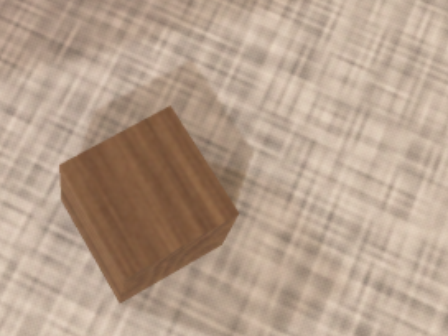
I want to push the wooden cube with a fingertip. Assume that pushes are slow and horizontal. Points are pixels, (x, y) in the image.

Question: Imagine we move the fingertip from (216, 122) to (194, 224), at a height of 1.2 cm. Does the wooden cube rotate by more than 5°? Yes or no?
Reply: Yes
